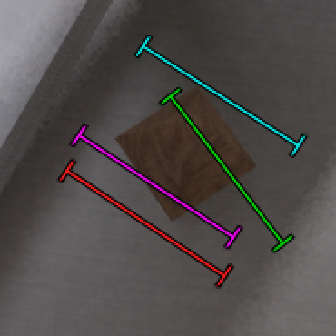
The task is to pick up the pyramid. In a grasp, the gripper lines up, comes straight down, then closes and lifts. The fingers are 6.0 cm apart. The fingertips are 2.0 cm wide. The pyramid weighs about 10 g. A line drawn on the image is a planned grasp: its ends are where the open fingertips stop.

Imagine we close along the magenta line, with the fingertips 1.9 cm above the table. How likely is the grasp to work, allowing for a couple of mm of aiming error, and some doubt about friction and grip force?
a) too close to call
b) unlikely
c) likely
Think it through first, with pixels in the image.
Open fingertips: (79, 135) and (233, 237)
Way in: clear.
The fingers overlap it by 0.4 cm from their tips.
They meet a corner or a slope.
That's too steep for friction to hold.
Answer: b
